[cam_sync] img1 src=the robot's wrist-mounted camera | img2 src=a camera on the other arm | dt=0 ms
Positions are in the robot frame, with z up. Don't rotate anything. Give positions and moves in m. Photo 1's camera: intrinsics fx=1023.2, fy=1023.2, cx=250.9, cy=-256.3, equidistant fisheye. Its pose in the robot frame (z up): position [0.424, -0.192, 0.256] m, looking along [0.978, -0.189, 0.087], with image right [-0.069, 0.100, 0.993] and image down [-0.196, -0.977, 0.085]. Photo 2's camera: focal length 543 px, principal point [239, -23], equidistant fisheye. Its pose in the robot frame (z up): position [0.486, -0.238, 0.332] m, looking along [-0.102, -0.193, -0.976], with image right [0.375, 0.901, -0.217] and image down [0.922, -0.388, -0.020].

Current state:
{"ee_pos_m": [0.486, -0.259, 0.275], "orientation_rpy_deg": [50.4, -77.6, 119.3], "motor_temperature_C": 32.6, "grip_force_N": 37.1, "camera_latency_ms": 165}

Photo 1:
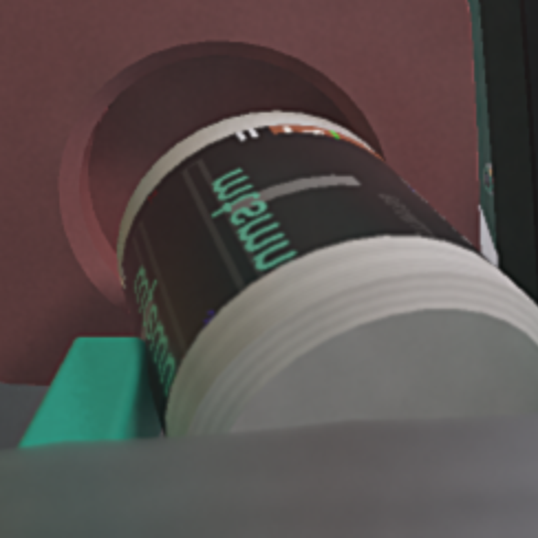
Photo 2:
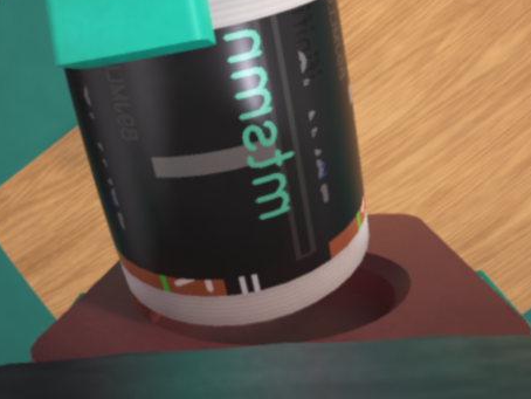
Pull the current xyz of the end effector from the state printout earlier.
[0.486, -0.259, 0.275]
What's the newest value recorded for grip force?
37.1 N
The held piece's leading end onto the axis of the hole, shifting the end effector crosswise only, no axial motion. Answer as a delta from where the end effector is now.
[0.001, 0.002, -0.005]
